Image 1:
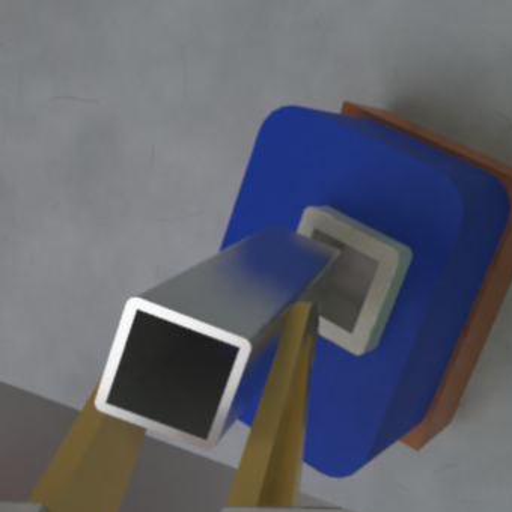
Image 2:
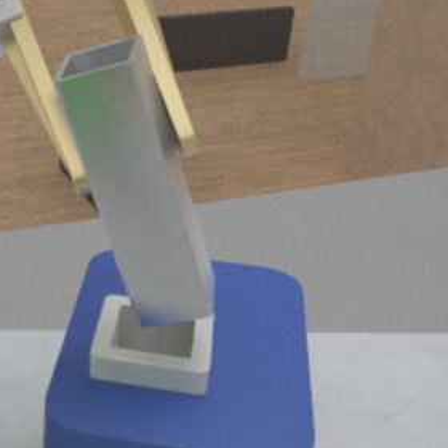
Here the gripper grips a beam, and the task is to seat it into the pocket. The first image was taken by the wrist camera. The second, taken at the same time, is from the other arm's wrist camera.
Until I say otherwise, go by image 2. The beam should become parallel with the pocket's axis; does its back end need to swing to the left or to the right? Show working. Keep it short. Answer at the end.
Leading end at (177, 301)
50 mm back along its center line: (124, 138)
If it were straight, that would be at (198, 130)
The difference has a component of 72.4 px to the left
At about 4.08 px/mm, that's 72.4 / 4.08 = 17.7 mm
Its back end leans asin(17.7 / 50) = 21° that way, so its leading end points to the right
Answer: Right

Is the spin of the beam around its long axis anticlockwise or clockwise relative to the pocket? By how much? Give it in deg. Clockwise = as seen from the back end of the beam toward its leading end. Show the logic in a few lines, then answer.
Across its leading end, its midline runs from (142, 307) to (213, 295)
Matched to the pocket, that would run from (142, 307) to (213, 295)
So it's rolled about 0°
Answer: 0 degrees

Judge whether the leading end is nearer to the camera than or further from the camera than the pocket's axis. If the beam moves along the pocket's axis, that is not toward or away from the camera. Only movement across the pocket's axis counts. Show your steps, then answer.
Image 2: leading end at (177, 301), pocket at (154, 330)
Image 1: leading end at (294, 271), pocket at (333, 280)
Let g be the gap along the axis, d the offset away from image 2's camera, and s the offset to the right in image 2
s ≈ 5.3 mm
In image 2 it looks 8.5 mm out along the axis: 0.83 g + 0.56 d - 0.01 s = 8.5
In image 1 it looks -4.5 mm across the axis (down is positive): 0.81 d - 0.59 s = -4.5
Solving: g = 11.4 mm, d = -1.7 mm
Answer: Nearer

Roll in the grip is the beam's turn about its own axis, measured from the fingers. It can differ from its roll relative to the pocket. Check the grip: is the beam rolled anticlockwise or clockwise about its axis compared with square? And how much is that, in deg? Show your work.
Across its leading end, its midline runs from (142, 307) to (213, 295)
Square in the fingers, that would run from (143, 314) to (211, 288)
So it's rolled about 21° clockwise
Answer: 21 degrees clockwise
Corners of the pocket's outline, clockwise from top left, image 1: (314, 227), (379, 261), (352, 334), (288, 298)
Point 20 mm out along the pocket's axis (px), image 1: (289, 290)
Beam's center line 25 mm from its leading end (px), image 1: (264, 297)
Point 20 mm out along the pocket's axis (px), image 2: (161, 269)
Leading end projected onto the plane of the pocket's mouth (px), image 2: (173, 336)
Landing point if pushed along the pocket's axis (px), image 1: (319, 267)

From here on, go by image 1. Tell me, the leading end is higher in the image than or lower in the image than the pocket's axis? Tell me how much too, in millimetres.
4.4 mm higher

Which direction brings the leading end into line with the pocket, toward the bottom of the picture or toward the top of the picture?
Down

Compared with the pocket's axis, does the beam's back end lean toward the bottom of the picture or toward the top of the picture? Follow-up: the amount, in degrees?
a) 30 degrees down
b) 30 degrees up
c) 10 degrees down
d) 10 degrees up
c

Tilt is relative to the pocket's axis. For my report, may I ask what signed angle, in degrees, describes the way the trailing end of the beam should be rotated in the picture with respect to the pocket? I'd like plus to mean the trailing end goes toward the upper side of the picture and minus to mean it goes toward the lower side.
+10°

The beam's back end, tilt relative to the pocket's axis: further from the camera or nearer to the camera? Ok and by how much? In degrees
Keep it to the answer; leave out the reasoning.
18 degrees nearer

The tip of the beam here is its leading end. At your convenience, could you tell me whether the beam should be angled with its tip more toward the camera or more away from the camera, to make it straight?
Toward
